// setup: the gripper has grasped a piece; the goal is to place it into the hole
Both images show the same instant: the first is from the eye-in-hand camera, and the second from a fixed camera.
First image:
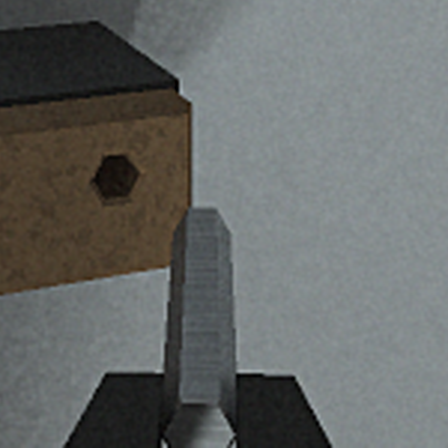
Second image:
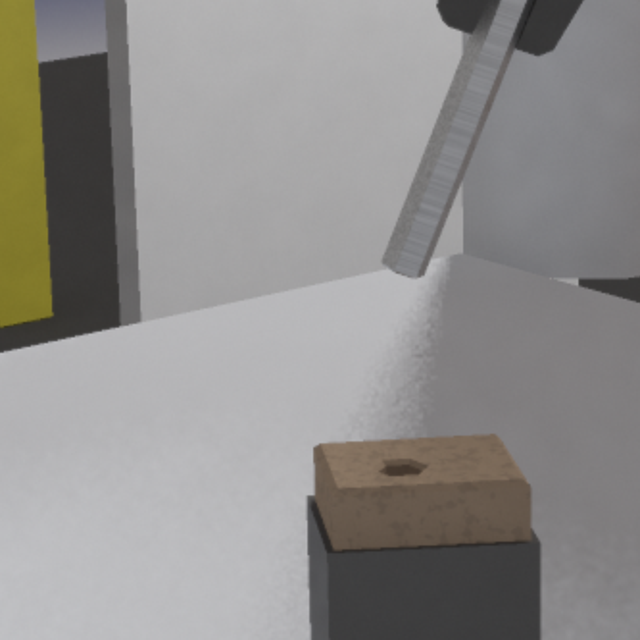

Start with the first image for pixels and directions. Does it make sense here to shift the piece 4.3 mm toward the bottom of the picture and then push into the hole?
No. Tilt the piece's back end 22° right, pivoting on its tip. Then make that move, and guide it straight in.
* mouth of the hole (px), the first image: [118, 177]
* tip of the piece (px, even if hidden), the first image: [201, 231]
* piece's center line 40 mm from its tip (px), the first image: [199, 388]
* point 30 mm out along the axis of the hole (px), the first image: [190, 253]
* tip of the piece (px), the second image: [401, 271]
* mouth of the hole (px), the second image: [400, 467]
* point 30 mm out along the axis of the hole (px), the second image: [397, 289]
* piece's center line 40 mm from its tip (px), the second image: [496, 31]
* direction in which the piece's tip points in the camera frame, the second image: [-0.30, 0.91, 0.29]
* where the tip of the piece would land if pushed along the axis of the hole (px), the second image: [404, 476]
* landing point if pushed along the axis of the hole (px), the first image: [117, 149]

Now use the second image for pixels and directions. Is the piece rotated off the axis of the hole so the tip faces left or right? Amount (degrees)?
left, 22°
